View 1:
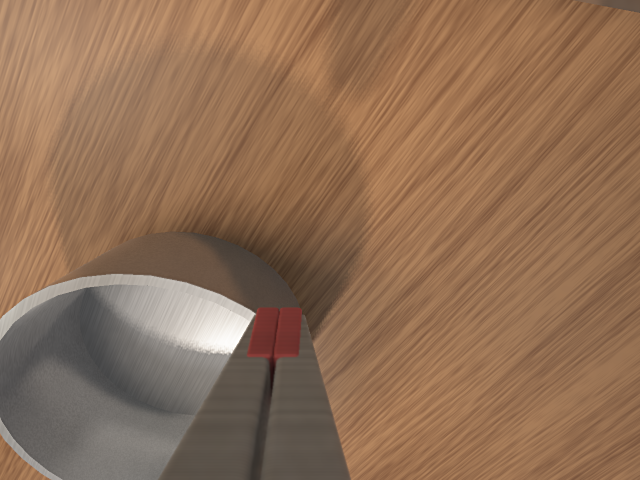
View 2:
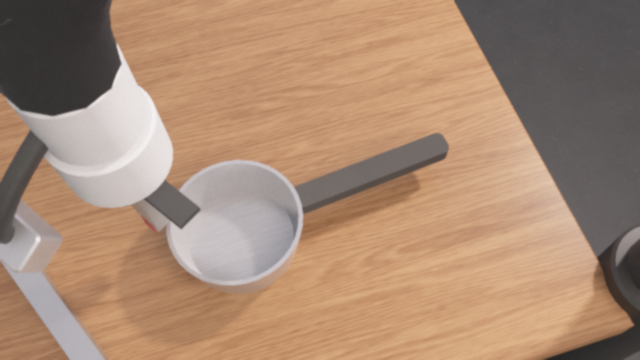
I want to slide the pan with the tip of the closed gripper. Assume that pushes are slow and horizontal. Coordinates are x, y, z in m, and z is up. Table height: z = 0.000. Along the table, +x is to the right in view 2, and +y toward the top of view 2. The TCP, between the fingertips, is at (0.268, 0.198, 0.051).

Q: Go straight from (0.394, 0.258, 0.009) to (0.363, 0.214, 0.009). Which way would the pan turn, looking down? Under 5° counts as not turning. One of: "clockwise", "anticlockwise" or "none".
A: clockwise
